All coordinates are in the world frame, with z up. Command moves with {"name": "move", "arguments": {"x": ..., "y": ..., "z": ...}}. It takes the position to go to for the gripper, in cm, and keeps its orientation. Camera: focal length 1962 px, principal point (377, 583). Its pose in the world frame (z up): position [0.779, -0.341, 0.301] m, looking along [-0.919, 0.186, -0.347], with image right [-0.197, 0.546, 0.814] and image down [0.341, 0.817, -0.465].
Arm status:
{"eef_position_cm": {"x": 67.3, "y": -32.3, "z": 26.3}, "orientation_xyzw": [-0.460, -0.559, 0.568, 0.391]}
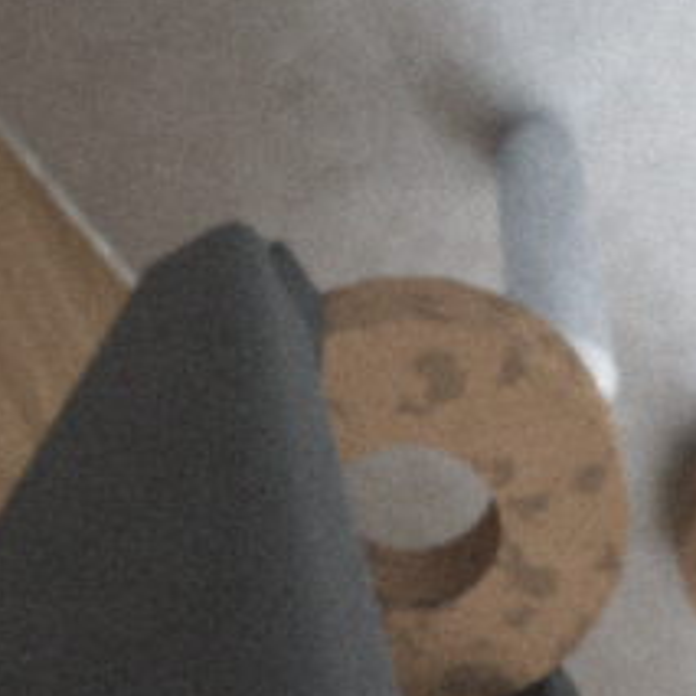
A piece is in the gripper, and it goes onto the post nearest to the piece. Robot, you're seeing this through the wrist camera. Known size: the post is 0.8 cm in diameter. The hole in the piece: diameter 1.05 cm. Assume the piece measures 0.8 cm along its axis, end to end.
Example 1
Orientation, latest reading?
[-0.460, -0.559, 0.568, 0.391]

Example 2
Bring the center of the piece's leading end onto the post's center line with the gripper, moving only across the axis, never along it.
{"name": "move", "arguments": {"x": 66.8, "y": -30.7, "z": 26.6}}
